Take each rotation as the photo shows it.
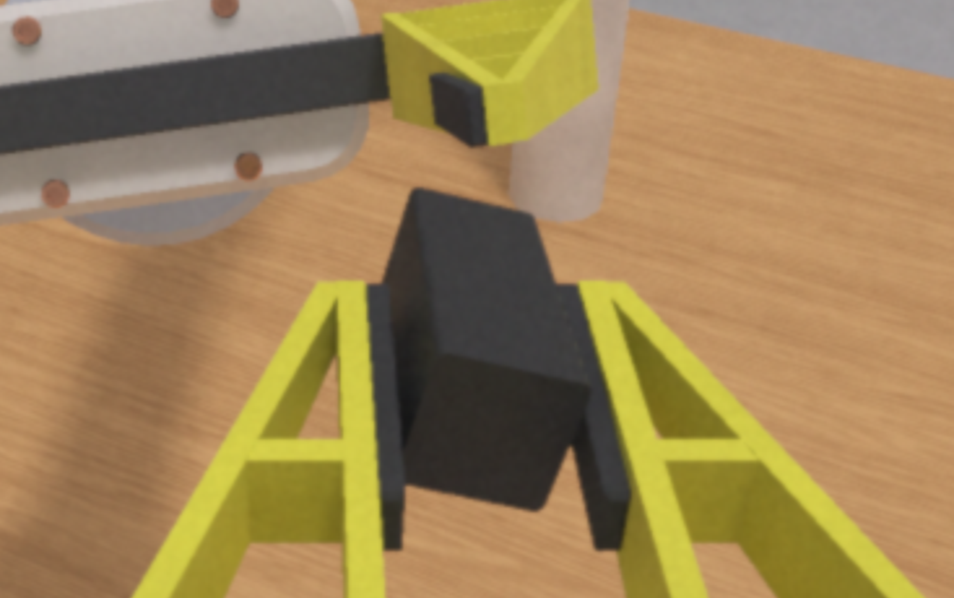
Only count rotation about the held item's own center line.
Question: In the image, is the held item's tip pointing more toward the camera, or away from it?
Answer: Away
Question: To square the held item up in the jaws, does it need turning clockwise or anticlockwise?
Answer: Anticlockwise
